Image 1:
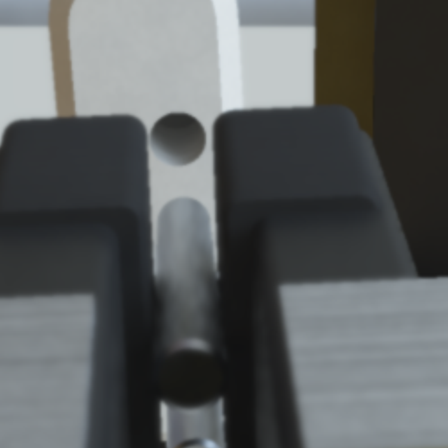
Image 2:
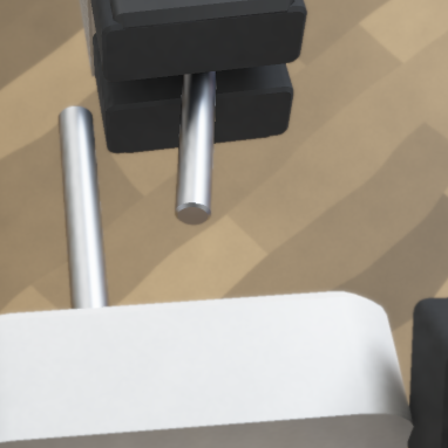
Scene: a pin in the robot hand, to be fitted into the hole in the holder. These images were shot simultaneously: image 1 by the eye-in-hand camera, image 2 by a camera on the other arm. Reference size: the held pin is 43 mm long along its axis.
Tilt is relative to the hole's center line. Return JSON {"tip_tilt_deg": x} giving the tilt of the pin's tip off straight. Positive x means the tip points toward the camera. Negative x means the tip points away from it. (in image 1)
{"tip_tilt_deg": -9}
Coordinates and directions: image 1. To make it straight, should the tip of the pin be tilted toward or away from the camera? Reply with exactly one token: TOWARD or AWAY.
TOWARD
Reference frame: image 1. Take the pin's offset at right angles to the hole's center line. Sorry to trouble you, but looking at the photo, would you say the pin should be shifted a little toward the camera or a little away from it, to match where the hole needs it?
toward
